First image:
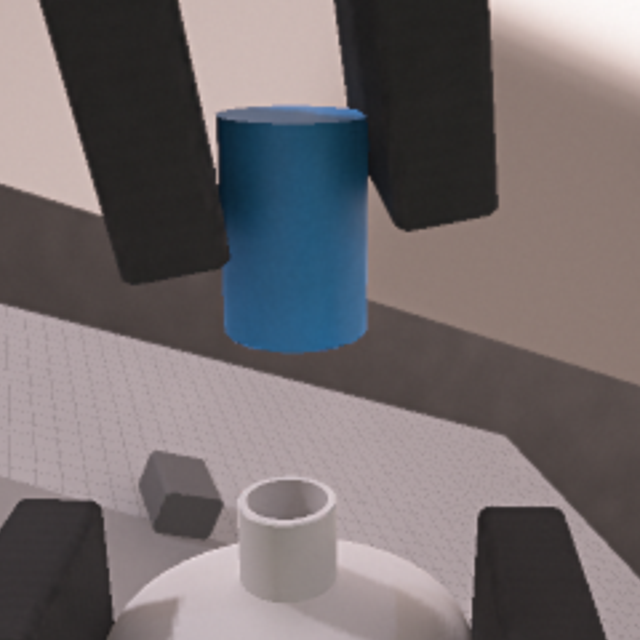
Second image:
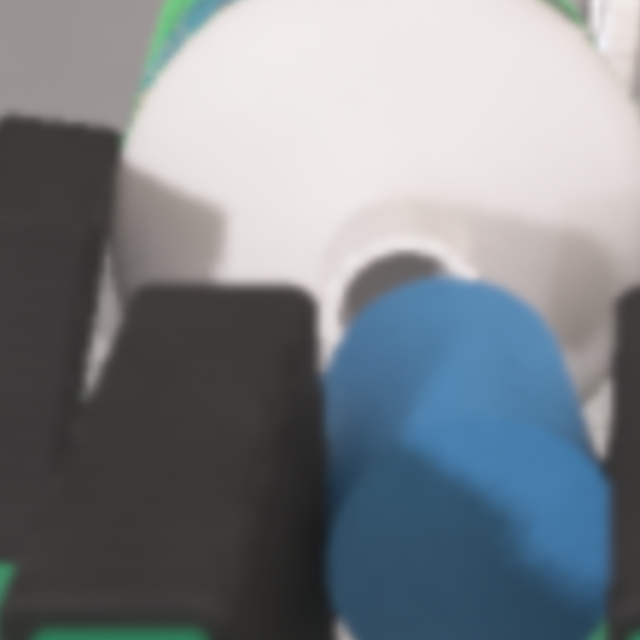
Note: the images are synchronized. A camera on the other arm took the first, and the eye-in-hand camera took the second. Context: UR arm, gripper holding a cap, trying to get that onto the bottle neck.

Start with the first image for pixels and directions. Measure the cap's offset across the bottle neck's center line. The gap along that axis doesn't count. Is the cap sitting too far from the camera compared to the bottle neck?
Yes
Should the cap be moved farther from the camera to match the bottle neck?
No
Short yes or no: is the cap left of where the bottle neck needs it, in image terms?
No
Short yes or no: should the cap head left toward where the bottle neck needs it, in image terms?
Yes
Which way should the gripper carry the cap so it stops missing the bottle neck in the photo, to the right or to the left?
It should carry it to the left.
